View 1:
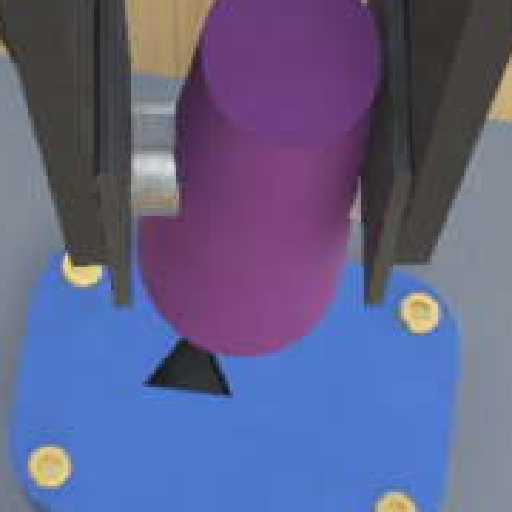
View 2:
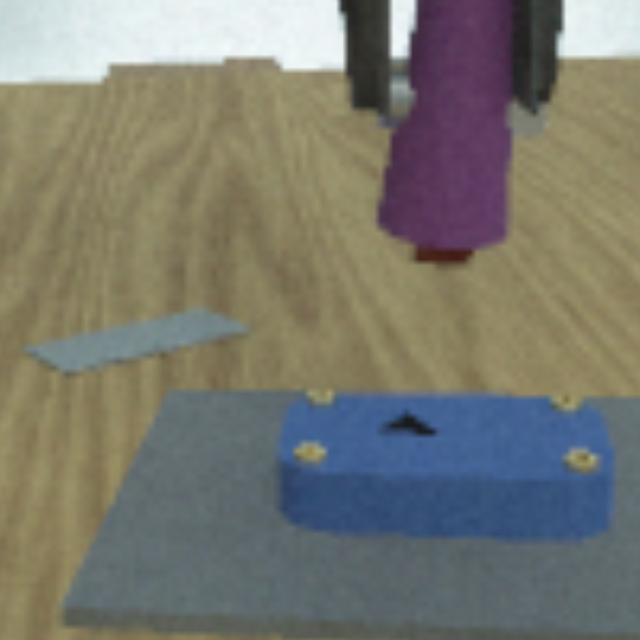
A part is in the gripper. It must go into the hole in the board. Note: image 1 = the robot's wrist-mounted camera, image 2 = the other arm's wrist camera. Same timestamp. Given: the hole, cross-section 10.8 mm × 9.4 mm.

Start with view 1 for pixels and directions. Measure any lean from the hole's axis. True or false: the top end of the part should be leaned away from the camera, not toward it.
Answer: True
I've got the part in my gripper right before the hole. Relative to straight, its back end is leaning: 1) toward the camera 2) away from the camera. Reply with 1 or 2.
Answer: 1
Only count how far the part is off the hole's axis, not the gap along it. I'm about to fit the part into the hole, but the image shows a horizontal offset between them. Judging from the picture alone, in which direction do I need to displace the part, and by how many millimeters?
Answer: Left, 4.8 mm.
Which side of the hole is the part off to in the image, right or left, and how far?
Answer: Right, 4.8 mm
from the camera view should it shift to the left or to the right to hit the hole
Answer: to the left
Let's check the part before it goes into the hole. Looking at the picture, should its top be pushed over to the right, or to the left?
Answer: Left
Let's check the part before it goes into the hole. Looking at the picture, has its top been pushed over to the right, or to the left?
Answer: Right
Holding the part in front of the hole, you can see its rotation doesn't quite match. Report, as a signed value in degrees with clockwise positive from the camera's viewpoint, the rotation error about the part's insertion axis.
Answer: -9 degrees
